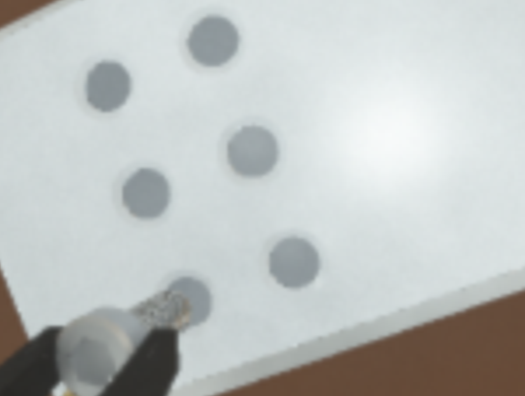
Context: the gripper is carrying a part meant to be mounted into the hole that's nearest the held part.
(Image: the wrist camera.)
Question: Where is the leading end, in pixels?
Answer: (171, 312)
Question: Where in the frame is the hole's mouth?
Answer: (186, 303)
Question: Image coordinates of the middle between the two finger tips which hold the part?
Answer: (116, 342)
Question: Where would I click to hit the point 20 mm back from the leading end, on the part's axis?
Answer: (135, 334)
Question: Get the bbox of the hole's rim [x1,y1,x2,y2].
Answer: [161, 278, 211, 328]
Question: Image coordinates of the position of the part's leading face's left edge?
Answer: (150, 311)
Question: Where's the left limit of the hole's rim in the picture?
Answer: (161, 303)
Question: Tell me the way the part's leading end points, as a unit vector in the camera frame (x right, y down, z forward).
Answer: [0.07, -0.23, 0.97]
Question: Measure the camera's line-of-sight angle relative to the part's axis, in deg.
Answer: 24
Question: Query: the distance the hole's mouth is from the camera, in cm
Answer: 17.8 cm
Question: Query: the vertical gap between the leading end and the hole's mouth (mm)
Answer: 9
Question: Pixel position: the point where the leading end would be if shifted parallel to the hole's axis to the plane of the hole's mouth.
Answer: (181, 303)
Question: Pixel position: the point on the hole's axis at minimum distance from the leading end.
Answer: (175, 312)
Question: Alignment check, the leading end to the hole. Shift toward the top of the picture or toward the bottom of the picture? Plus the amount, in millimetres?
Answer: 0 mm
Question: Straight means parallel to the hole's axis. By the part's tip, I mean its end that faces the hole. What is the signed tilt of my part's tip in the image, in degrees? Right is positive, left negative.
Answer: 5°
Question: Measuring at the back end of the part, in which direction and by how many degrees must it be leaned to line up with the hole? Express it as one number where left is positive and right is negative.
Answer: -5°
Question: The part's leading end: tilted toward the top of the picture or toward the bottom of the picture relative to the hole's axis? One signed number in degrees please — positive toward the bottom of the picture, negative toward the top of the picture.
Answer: 0
